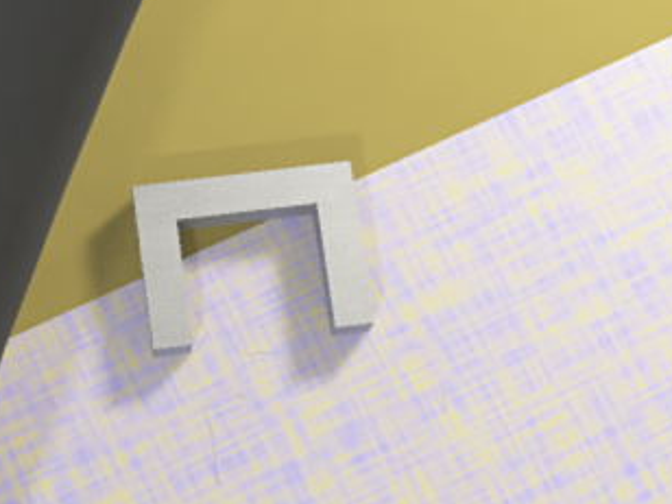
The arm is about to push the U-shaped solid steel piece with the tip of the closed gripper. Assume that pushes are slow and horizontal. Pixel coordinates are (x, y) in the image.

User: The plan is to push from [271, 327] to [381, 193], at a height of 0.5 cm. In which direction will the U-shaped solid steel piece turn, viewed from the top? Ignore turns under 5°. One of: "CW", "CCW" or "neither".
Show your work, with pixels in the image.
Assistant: In the image, it goes mostly up.
The center of mass is at [248, 241].
The push's line passes right of the center of mass.
Pushing up, right of the center of mass, turns it counterclockwise.
Answer: CCW
